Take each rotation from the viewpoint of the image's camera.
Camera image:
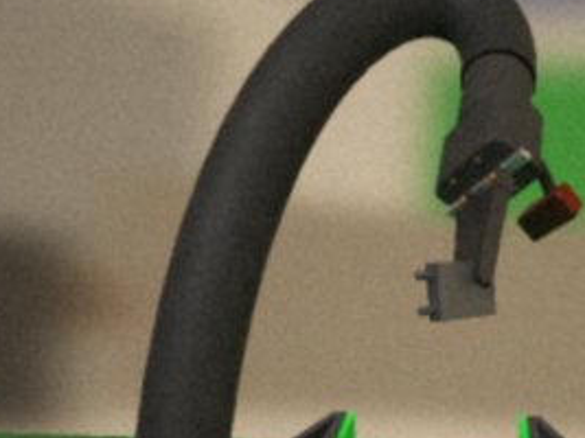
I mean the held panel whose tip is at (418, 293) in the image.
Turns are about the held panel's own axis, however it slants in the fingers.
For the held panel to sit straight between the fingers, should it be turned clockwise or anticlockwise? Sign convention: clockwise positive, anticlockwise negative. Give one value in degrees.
-20
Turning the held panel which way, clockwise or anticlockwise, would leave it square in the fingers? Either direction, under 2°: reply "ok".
anticlockwise
